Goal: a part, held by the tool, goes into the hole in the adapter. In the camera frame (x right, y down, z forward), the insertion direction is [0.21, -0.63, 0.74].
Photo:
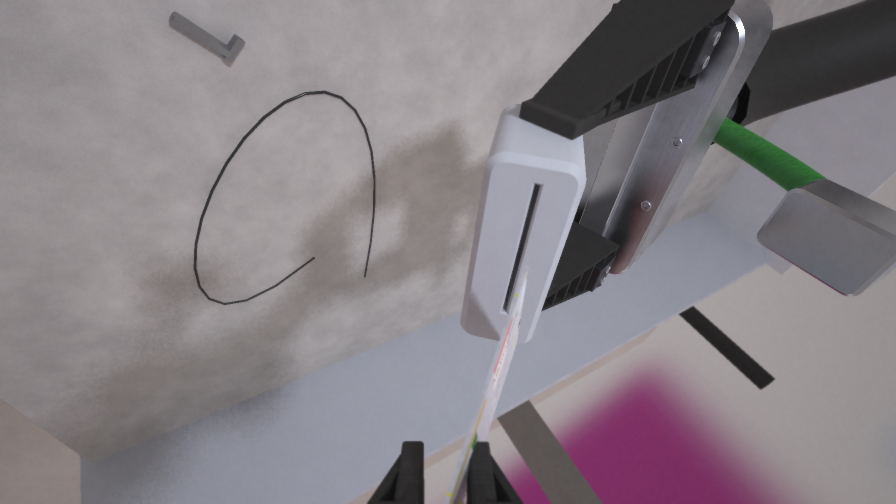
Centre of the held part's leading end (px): [520, 310]
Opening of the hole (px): [518, 258]
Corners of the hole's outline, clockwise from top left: [534, 187], [539, 188], [506, 312], [502, 311]
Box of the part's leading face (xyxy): [514, 268, 528, 341]
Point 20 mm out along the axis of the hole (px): [512, 303]
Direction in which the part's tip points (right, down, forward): [0.37, -0.79, 0.49]
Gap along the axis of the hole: 12.8 mm
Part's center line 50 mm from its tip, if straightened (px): [503, 475]
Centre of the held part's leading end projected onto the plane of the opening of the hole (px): [523, 282]
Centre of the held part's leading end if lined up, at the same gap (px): [515, 285]

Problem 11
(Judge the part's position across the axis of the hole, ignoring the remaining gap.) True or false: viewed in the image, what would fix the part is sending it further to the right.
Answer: False

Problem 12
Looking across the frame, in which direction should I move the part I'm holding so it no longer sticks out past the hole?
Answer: To the left.

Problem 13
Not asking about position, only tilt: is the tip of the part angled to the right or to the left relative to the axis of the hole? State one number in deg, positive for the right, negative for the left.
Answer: 10.7

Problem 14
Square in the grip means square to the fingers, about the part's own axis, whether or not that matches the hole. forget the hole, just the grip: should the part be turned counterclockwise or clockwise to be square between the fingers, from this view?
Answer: clockwise

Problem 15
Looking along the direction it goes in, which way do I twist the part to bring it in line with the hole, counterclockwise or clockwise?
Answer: Twist it 4.6° clockwise.

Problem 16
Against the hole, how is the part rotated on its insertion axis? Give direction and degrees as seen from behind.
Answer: Anticlockwise 4.6°

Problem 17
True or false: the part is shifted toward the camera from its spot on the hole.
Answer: False

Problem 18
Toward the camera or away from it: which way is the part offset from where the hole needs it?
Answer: Away

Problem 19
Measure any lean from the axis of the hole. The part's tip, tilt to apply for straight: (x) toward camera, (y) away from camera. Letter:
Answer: y

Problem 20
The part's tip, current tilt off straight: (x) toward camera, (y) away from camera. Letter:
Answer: x
